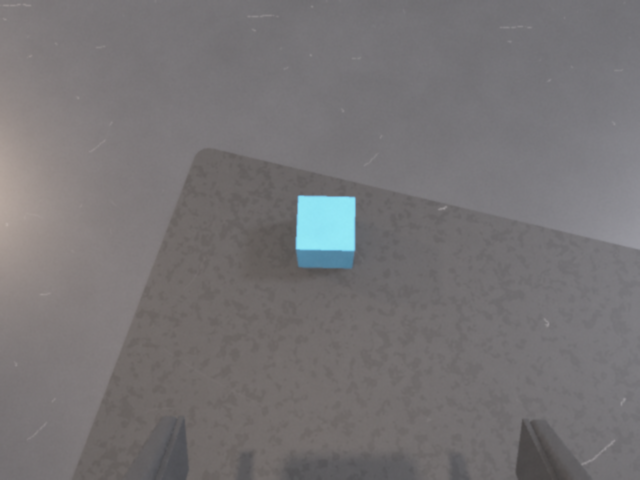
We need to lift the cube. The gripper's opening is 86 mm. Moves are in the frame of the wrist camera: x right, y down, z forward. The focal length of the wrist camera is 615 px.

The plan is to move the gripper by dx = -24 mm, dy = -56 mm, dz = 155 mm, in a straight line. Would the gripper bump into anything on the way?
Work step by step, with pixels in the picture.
Path of the gripper's tip: [352, 444] to [288, 234]
Height above the table: 144 mm to 18 mm
Nothing is in the way.
Answer: No

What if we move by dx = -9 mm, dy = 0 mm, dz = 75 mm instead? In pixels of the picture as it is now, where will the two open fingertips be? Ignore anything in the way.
[206, 378] and [432, 379]

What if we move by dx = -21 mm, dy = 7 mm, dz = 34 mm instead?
[145, 429] and [417, 432]

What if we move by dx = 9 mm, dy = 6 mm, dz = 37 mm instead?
[241, 422] and [510, 424]
